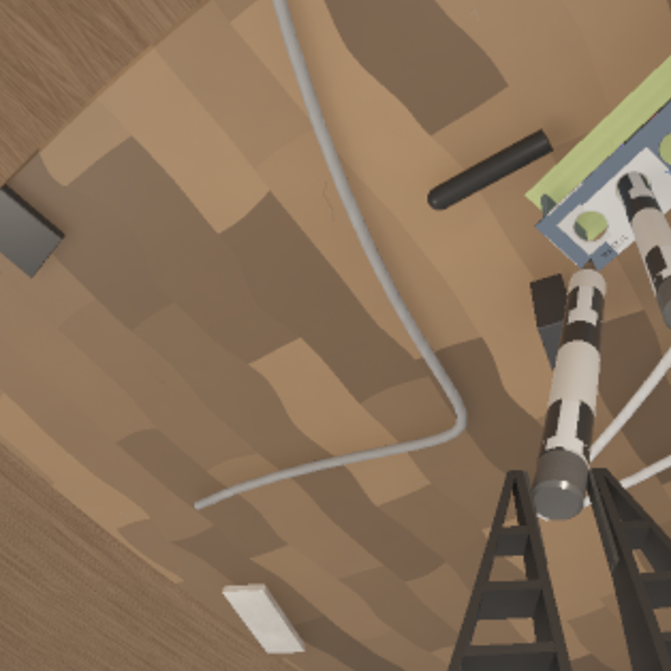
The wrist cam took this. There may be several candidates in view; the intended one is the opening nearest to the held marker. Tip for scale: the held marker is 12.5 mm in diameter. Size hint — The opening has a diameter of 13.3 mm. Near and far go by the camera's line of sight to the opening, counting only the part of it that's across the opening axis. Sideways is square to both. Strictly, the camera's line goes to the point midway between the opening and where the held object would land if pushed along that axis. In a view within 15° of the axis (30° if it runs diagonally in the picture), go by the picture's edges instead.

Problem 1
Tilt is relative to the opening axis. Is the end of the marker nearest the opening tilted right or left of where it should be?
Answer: right
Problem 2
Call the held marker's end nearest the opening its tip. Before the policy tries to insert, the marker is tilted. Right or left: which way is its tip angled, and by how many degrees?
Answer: Right, 8 degrees
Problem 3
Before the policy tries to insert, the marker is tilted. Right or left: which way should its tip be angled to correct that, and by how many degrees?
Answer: Left, 8 degrees
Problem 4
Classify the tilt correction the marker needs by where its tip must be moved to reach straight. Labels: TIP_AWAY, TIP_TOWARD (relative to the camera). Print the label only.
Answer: TIP_TOWARD
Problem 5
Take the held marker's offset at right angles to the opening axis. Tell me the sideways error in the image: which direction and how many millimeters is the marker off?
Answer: Left, 3.2 mm
